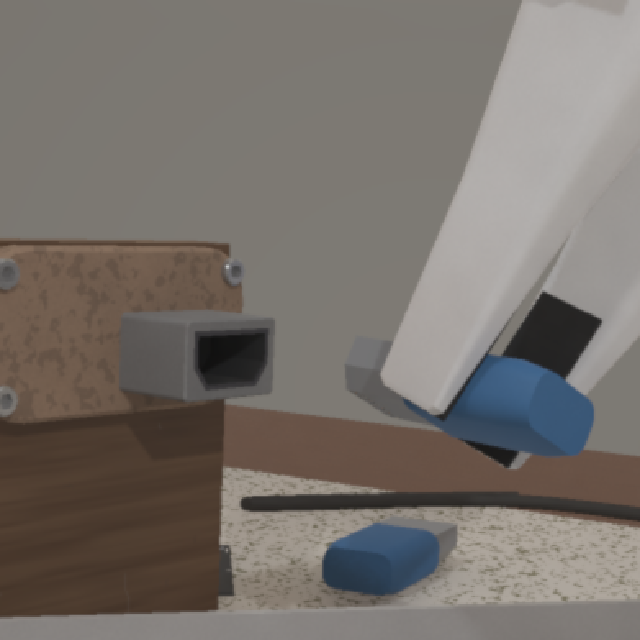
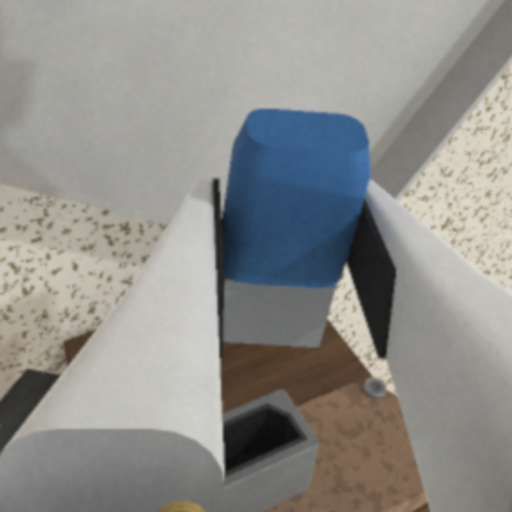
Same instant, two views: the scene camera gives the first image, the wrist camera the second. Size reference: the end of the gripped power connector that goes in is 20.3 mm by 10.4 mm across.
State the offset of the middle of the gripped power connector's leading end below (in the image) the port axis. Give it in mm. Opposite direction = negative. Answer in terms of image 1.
0.0
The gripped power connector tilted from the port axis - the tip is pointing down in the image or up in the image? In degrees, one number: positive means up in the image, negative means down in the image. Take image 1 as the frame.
1.7
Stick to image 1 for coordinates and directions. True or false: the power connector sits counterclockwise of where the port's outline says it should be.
False.
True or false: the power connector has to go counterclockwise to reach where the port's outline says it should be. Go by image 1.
True.
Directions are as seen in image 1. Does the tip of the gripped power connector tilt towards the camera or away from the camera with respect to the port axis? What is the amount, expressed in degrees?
Away, 4.7°
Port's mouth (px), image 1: [231, 359]
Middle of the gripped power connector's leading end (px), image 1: [376, 379]
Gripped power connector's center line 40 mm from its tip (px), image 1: [530, 408]
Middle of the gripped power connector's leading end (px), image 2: [265, 325]
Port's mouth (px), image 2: [252, 436]
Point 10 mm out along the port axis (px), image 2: [255, 412]
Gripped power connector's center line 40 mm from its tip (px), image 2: [299, 165]
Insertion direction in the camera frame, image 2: [-0.02, 0.74, 0.68]
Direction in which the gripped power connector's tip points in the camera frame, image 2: [-0.09, 0.77, 0.63]
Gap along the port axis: 41.0 mm
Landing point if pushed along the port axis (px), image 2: [252, 436]
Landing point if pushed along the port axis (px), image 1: [231, 359]
